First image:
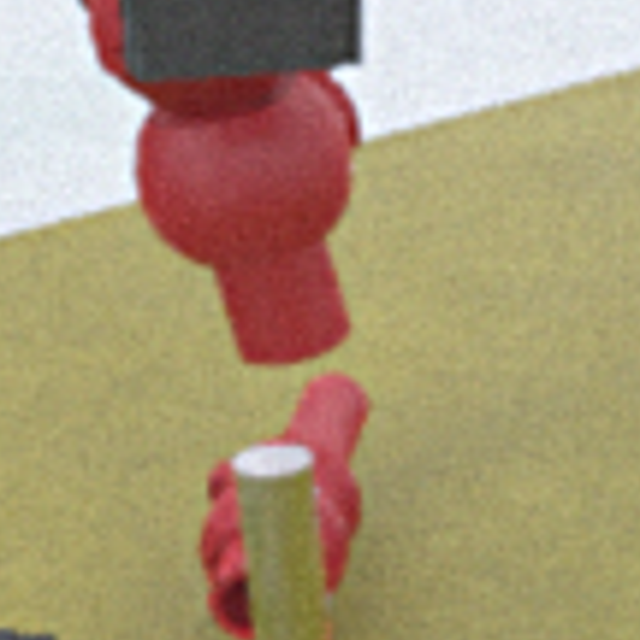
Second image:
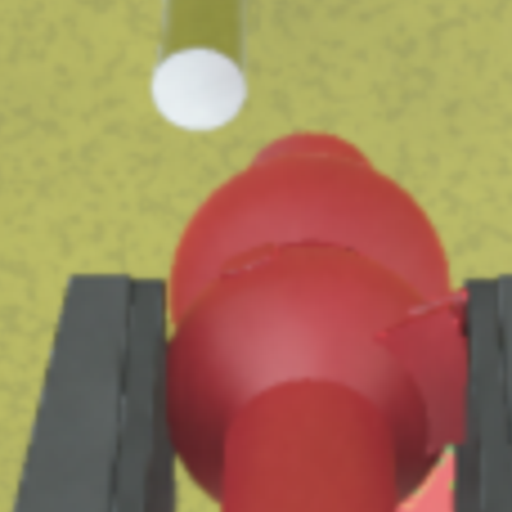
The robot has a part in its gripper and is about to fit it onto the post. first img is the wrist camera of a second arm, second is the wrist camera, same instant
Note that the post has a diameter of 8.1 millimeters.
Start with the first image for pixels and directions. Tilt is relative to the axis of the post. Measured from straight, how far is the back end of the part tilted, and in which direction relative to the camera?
2°, toward the camera
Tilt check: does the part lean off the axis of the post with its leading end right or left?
right
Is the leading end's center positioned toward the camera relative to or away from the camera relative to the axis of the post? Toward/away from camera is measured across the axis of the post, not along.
away
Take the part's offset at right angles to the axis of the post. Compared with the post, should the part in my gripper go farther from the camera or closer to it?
It should go closer to the camera.
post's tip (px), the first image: [272, 459]
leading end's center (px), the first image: [296, 342]
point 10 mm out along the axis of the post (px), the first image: [261, 369]
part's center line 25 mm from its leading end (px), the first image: [228, 118]
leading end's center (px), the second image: [310, 196]
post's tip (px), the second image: [199, 89]
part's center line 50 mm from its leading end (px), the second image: [309, 489]
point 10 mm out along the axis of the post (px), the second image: [193, 148]
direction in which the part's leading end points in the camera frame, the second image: [0.00, -0.47, 0.88]
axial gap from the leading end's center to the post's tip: 8.6 mm
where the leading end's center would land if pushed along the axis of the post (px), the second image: [310, 144]
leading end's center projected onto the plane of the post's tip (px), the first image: [304, 418]
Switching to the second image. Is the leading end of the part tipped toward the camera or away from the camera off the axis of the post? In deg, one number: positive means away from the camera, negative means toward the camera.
10
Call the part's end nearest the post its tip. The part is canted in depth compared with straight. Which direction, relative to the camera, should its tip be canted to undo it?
Toward the camera
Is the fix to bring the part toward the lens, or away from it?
Toward the lens, 5.2 mm.
